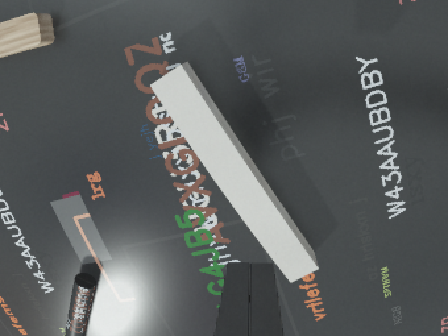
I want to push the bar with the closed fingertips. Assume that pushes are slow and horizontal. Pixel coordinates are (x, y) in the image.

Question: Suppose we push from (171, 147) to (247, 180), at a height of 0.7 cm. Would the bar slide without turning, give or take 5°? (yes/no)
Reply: no
